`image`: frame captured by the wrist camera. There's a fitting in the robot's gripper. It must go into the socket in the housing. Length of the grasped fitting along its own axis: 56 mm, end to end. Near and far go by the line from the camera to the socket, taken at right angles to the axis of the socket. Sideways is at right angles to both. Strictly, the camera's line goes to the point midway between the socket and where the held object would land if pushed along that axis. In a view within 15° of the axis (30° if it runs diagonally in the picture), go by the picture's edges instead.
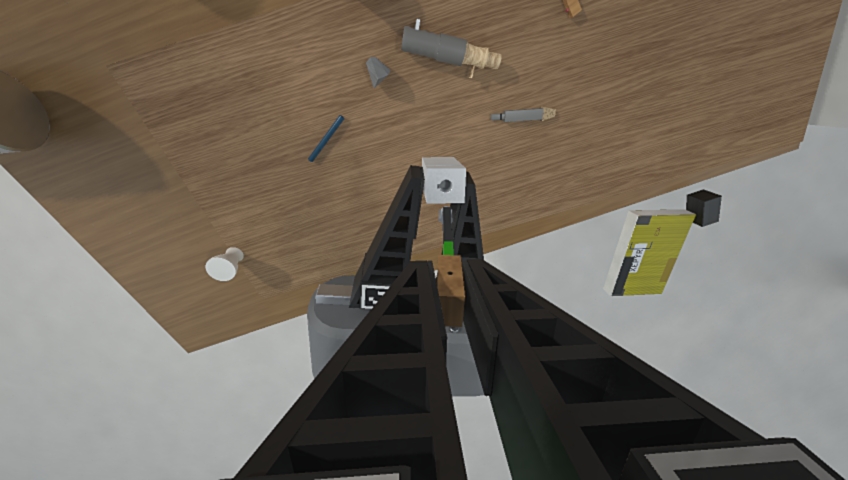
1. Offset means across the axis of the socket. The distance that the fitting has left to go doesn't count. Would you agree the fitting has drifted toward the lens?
No
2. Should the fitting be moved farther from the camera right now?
No
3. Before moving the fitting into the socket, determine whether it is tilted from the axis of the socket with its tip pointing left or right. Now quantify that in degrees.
right, 8.6°
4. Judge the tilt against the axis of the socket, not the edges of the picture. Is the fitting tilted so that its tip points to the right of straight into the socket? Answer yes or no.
yes
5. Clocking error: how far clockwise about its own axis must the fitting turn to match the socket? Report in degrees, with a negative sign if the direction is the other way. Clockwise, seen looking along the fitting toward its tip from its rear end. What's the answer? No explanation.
0.0
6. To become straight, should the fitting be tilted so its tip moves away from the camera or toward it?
It should be tilted so its tip moves away from the camera.
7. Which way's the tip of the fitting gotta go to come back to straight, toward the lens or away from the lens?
Away
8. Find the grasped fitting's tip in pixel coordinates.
[446, 211]
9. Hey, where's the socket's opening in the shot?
[446, 186]
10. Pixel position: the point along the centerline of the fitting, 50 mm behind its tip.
[449, 295]
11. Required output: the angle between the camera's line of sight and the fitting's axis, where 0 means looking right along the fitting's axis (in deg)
23.8°
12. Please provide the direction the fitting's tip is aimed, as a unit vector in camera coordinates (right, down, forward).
[0.03, -0.48, 0.88]
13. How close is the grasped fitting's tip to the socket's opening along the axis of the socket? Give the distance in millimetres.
Can't tell exactly from nearly end-on: probably 0 to 9 mm. A look from the side would settle it.
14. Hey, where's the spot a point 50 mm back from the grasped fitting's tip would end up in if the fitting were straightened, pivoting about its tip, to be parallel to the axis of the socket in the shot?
[474, 274]
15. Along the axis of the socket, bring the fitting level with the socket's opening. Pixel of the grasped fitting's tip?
[445, 209]
